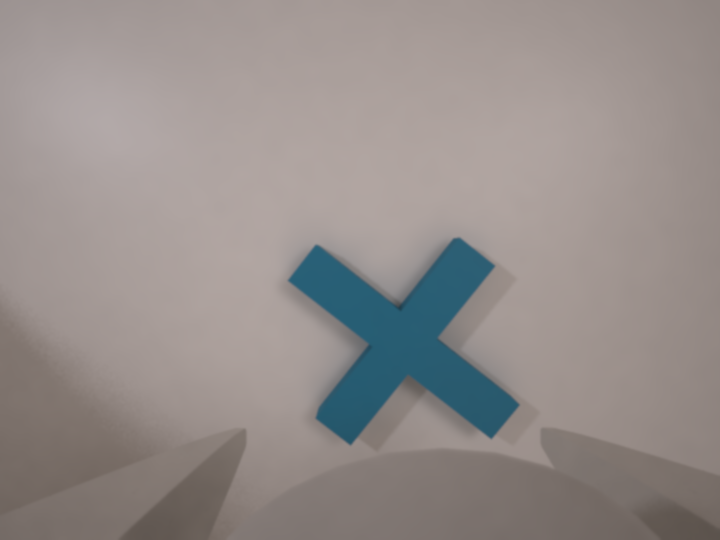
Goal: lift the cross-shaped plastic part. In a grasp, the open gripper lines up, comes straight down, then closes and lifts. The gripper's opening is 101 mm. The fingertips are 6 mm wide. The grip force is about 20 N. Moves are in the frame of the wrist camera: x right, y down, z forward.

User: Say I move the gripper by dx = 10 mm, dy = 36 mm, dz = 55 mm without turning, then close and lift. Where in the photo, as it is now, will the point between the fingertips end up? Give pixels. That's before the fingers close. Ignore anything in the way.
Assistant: (403, 462)

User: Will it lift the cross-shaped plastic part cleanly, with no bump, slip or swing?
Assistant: No.

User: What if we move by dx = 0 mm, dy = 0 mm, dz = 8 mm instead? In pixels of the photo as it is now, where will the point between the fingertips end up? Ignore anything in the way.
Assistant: (391, 426)

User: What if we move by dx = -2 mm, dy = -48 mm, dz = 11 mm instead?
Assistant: (385, 294)

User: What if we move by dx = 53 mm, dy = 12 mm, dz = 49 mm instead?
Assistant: (497, 418)
